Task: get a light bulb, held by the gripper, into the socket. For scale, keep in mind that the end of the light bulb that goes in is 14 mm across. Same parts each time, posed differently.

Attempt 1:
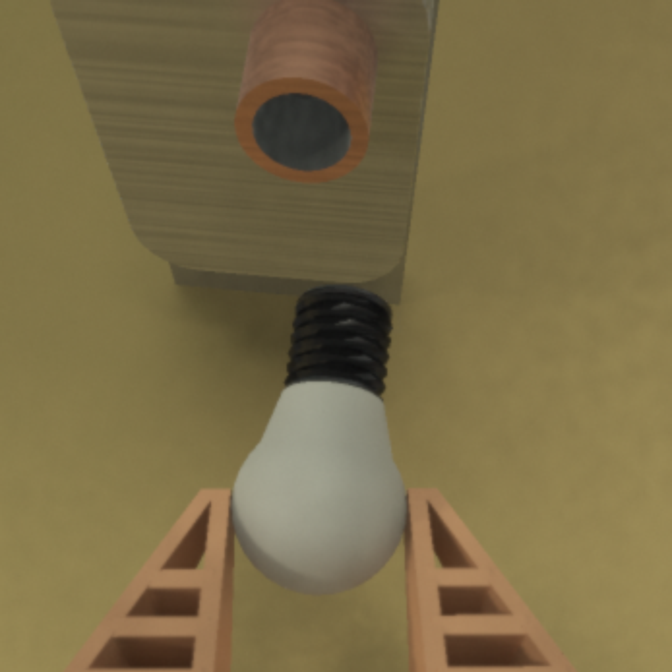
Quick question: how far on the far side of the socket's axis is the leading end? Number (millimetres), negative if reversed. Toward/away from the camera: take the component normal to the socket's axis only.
2.4
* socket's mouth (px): (301,134)
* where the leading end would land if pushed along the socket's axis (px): (363,156)
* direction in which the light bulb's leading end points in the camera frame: [0.12, -0.97, 0.22]

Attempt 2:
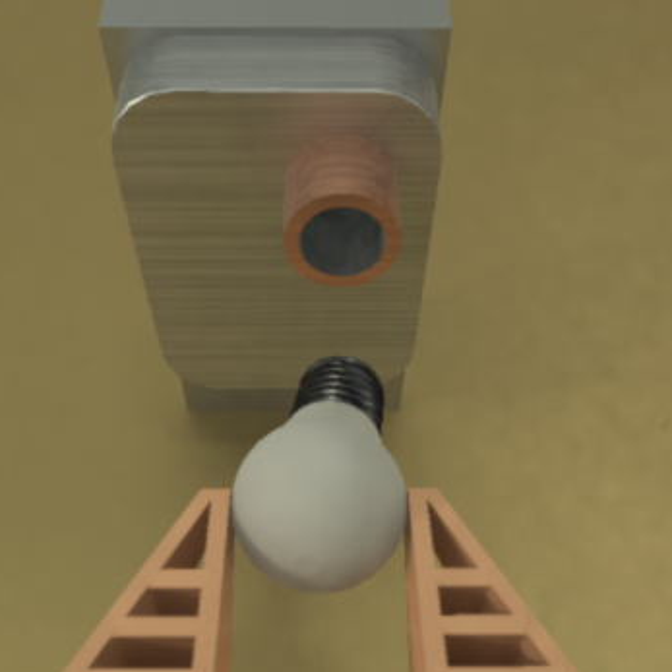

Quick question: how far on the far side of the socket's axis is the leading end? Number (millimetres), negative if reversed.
6.7
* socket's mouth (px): (342,243)
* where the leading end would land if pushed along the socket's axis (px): (339,274)
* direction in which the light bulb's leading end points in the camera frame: [0.11, -0.64, 0.76]
